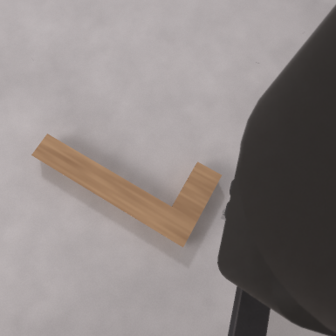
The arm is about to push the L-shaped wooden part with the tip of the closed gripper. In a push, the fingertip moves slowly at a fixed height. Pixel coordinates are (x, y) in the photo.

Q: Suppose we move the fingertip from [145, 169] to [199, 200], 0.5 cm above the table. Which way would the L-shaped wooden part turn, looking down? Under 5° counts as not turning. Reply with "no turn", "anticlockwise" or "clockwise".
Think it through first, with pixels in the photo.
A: In the photo, it goes mostly right.
The center of mass is at [131, 189].
The push's line passes above the center of mass.
Pushing right, above the center of mass, turns it clockwise.
Answer: clockwise
